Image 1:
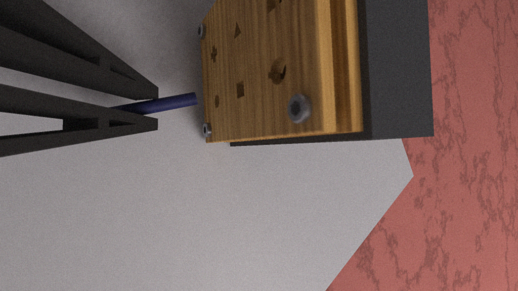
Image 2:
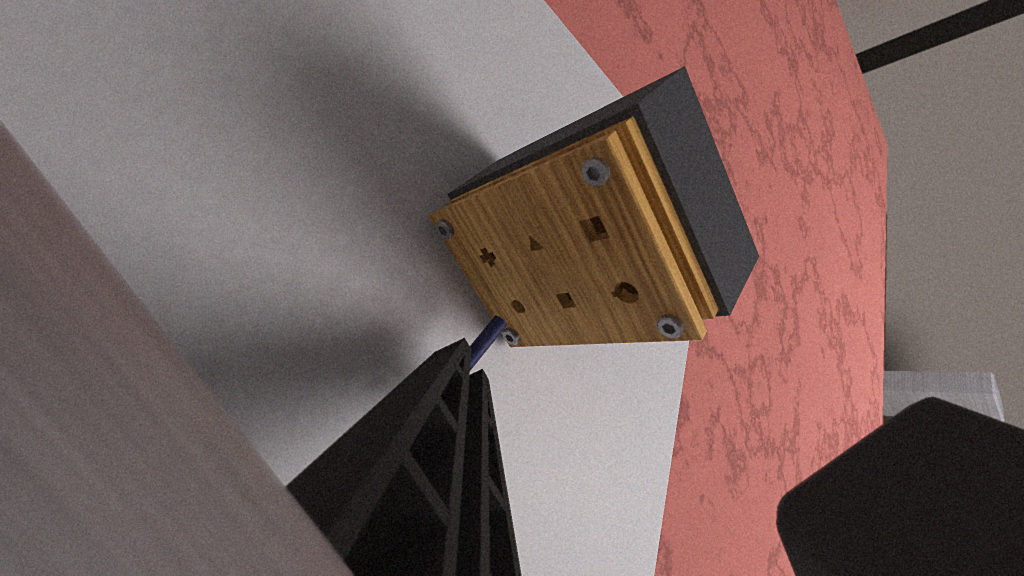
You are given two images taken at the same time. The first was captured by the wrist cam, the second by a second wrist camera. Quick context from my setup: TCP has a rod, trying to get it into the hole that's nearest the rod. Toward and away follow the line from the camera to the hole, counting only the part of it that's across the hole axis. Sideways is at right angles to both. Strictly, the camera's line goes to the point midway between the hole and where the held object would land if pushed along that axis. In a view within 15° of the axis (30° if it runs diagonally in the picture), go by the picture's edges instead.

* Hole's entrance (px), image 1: (216, 101)
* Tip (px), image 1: (196, 98)
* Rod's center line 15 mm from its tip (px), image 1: (153, 106)
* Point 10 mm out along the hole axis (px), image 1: (190, 99)
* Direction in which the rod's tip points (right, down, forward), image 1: [0.92, -0.25, 0.30]
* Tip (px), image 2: (501, 320)
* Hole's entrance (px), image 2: (517, 307)
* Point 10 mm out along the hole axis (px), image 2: (498, 326)
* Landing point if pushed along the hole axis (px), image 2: (515, 305)
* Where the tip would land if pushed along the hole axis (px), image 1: (216, 99)
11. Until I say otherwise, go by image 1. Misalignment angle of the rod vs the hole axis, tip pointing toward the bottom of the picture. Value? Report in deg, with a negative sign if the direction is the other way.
-14
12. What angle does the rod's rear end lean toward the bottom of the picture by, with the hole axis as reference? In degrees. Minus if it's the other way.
14
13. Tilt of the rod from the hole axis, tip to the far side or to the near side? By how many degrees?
11 deg to the near side
